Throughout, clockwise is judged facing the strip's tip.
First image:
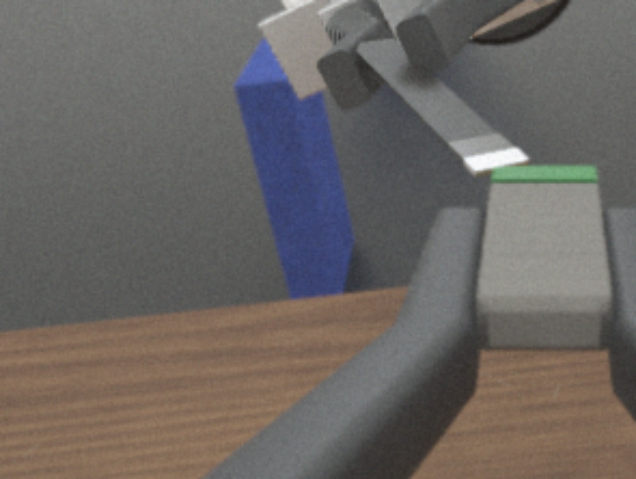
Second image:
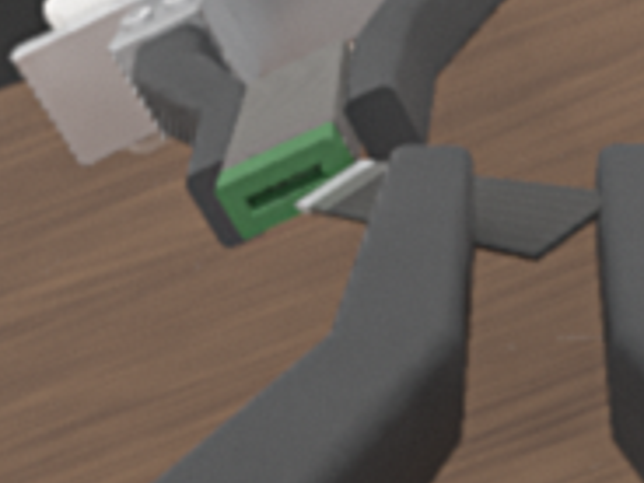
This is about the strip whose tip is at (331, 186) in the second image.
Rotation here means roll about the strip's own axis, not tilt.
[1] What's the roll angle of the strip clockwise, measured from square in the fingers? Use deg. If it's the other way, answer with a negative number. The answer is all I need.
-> +31
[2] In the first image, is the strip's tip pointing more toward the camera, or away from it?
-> Toward
